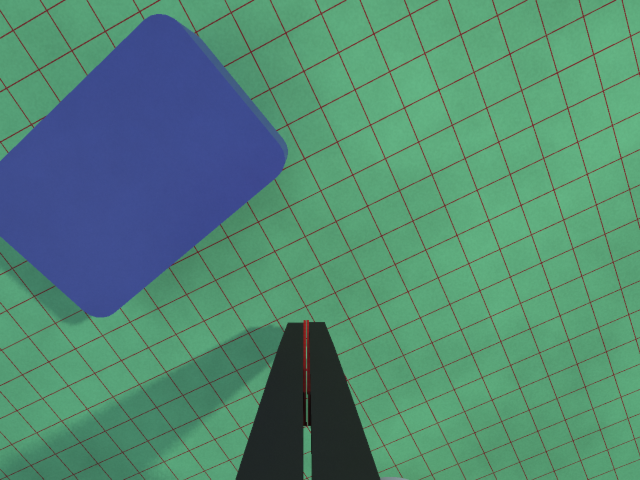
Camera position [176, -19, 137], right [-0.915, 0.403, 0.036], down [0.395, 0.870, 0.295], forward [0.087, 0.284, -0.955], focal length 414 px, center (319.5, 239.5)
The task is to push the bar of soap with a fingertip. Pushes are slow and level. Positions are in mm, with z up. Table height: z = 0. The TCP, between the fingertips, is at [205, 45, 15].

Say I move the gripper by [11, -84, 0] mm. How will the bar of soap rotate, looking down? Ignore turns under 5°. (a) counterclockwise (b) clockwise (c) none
a

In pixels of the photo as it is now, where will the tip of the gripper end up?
[144, 105]

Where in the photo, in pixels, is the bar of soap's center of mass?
[142, 175]

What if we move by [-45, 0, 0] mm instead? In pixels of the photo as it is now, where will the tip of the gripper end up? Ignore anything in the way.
[433, 281]

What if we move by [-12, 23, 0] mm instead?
[366, 374]
